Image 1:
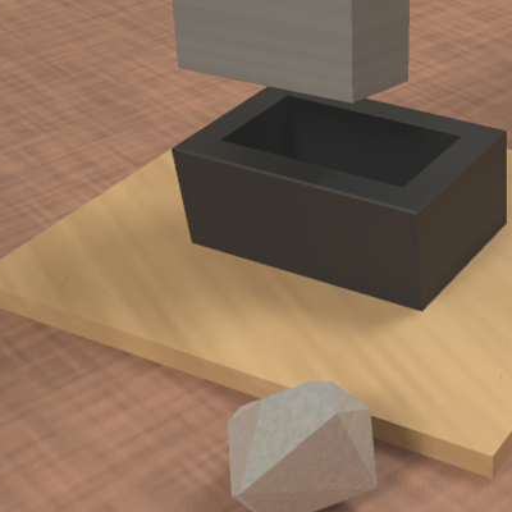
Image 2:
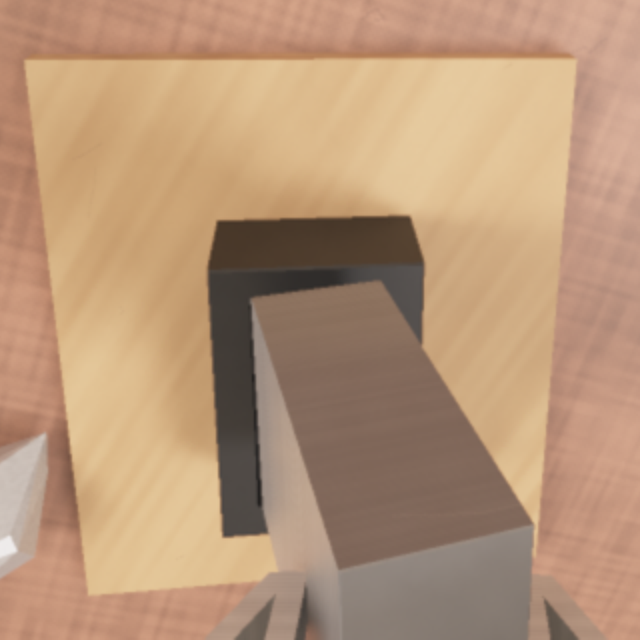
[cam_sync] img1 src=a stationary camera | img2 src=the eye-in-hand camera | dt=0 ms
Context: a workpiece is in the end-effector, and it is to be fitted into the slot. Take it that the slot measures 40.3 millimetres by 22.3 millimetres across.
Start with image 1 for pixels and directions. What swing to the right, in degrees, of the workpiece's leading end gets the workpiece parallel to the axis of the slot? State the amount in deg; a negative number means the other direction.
5
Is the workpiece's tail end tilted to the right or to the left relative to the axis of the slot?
Right
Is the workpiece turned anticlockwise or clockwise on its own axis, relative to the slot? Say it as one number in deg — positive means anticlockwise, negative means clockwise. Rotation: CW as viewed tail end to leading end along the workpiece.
1
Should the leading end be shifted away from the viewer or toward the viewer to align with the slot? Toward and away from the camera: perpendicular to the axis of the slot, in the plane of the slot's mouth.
Toward
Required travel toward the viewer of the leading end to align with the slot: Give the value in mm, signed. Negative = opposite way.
5.4
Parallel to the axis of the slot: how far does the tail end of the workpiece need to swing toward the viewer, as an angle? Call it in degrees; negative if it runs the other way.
9
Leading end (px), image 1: (294,74)
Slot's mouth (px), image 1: (341,138)
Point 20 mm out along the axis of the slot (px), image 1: (330,34)
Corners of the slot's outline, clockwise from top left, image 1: (220,140), (287,95), (461,136), (403,187)
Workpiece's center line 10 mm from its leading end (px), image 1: (292,18)
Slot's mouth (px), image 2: (319,407)
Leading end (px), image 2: (320,396)
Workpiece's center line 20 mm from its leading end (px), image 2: (350,473)
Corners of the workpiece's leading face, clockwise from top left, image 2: (251,297), (380,280), (381,484), (263,508)
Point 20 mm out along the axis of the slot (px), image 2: (322,483)
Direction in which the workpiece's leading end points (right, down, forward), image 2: [-0.32, -0.30, 0.90]
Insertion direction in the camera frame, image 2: [-0.15, -0.33, 0.93]
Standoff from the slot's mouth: 10.7 mm
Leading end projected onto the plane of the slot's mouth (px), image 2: (318,360)
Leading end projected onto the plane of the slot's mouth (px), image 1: (301,128)
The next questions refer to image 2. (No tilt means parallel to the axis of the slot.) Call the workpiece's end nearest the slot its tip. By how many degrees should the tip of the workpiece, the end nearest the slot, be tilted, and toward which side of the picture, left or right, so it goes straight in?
10° to the right
